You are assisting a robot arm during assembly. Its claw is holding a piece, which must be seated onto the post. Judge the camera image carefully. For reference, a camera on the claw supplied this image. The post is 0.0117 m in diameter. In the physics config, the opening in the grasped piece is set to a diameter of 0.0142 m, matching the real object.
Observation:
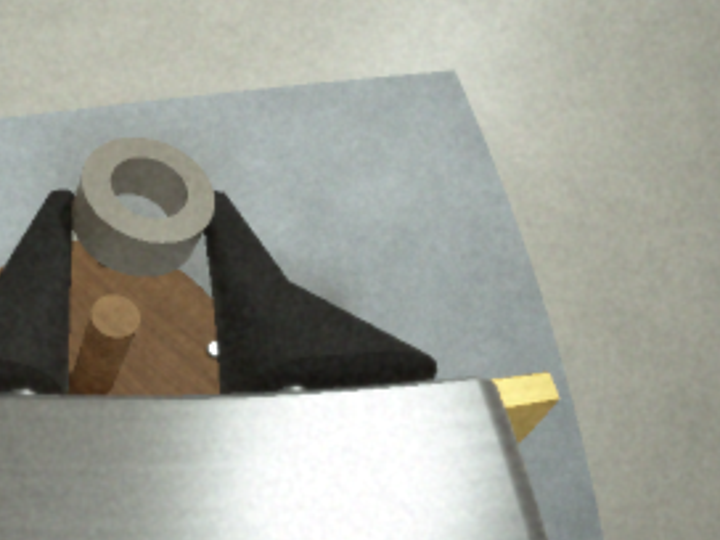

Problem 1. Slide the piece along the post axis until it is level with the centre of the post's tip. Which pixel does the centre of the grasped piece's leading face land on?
(101, 325)

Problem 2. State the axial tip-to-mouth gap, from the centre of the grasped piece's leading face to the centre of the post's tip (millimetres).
38

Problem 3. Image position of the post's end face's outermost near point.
(108, 335)

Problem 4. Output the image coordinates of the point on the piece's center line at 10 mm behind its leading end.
(148, 189)

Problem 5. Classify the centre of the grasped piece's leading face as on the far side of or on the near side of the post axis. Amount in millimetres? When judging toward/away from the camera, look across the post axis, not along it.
4 mm to the near side

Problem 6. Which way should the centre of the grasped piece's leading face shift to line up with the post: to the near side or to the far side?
far side

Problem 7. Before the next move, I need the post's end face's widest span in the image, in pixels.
50

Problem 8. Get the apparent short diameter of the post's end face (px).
41

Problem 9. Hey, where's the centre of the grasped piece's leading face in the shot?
(134, 223)

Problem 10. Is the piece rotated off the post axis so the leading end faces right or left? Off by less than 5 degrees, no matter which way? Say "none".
none

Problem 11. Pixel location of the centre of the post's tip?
(115, 315)

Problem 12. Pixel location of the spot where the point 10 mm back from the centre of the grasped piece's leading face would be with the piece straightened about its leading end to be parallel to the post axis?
(145, 188)
